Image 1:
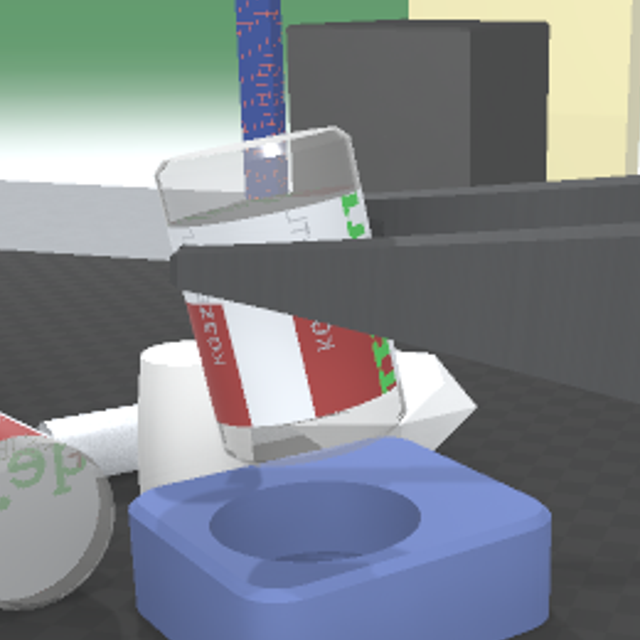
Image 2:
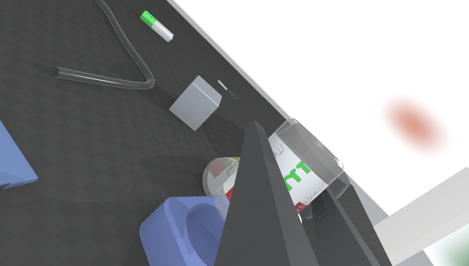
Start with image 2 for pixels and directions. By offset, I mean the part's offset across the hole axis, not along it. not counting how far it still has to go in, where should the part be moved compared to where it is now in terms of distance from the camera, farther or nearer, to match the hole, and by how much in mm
farther, 1.6 mm
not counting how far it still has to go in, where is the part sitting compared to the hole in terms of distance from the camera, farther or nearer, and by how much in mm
nearer, 1.6 mm
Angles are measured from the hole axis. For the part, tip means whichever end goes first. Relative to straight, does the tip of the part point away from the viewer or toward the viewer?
toward
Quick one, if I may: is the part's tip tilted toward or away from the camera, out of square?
Toward
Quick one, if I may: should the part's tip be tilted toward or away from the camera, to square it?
Away
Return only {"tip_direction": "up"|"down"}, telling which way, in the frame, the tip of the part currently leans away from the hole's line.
{"tip_direction": "down"}
